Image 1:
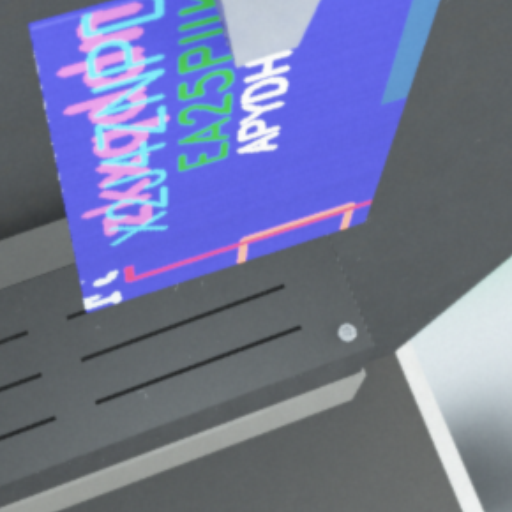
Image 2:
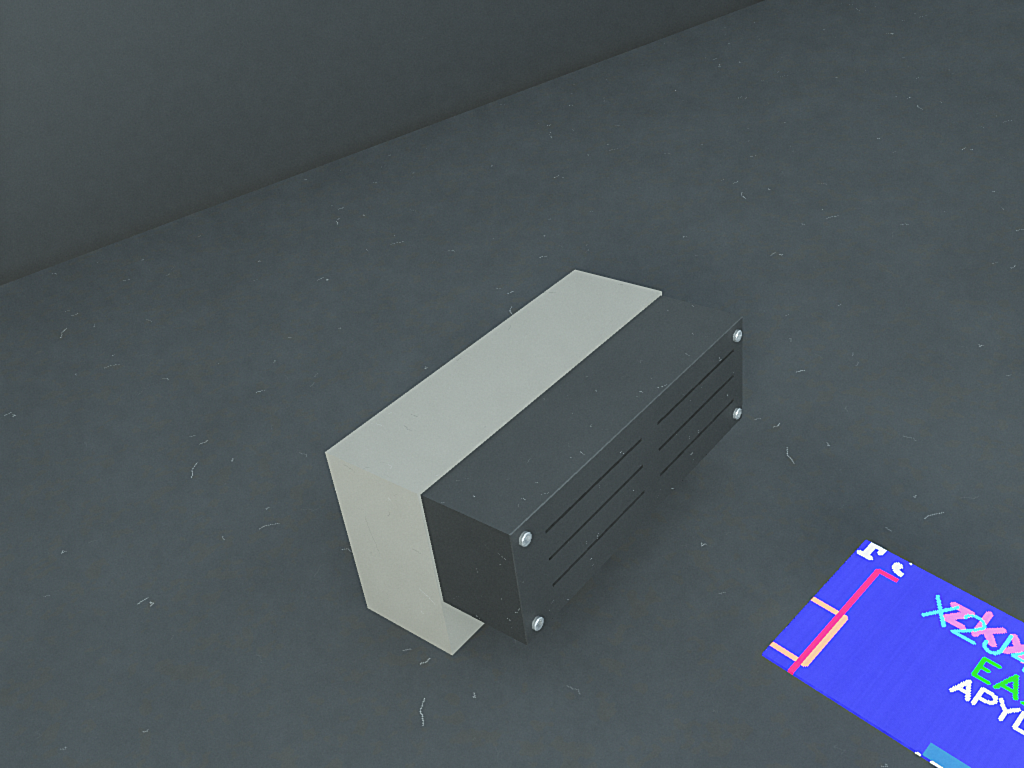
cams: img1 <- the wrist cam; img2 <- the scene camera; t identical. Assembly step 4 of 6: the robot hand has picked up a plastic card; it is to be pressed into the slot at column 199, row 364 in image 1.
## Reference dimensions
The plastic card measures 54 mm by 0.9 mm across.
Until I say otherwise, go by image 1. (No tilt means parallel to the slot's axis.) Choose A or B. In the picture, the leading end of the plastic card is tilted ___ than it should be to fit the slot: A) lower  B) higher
A
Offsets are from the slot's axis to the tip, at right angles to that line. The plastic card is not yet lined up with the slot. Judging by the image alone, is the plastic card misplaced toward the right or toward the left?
Toward the right
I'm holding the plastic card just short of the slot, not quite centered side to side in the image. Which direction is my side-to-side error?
Rightward.
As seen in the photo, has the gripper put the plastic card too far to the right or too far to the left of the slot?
It has put it too far to the right.
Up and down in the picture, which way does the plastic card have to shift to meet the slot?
Down
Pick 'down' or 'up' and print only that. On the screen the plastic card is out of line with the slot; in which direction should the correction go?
down
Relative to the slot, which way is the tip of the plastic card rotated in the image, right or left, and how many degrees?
Left, 3 degrees
